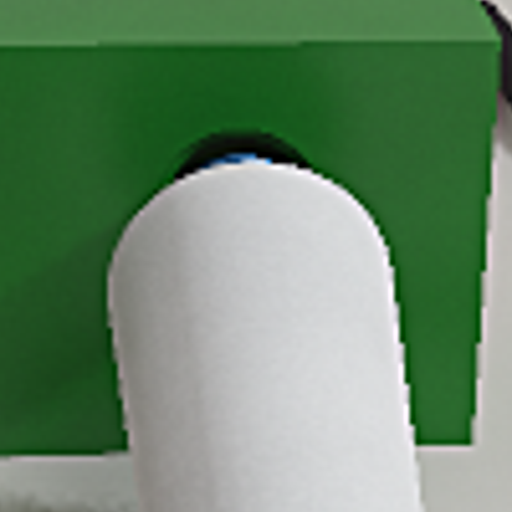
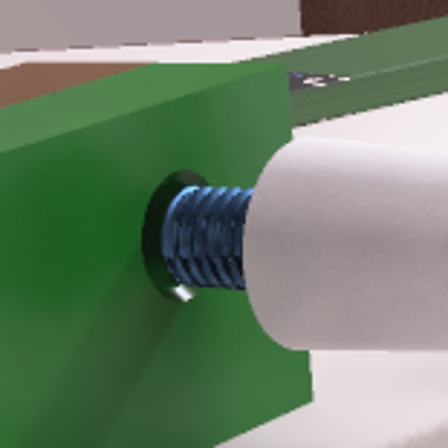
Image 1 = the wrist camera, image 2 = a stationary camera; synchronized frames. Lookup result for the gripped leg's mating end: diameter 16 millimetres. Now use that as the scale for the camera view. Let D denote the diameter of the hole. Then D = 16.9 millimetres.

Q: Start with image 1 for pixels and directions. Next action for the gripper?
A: It's lined up and straight, so guide it straight in.
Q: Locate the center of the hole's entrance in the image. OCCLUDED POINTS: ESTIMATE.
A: [238, 206]
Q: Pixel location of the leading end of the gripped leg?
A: [238, 210]
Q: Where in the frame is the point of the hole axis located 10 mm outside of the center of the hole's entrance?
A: [243, 242]
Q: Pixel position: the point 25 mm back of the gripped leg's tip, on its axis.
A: [252, 307]
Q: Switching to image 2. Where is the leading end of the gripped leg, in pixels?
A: [188, 235]
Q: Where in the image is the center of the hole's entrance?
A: [182, 235]
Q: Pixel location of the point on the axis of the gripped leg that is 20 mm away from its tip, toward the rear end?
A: [298, 242]
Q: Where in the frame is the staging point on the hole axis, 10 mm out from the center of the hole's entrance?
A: [235, 239]
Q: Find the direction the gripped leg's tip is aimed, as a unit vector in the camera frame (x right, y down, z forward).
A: [-0.69, -0.07, 0.72]
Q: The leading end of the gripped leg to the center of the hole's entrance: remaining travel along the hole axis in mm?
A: 1.2 mm
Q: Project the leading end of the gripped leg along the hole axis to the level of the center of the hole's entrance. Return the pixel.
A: [182, 235]
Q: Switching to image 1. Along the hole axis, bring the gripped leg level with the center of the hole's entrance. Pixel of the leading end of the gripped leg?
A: [238, 206]
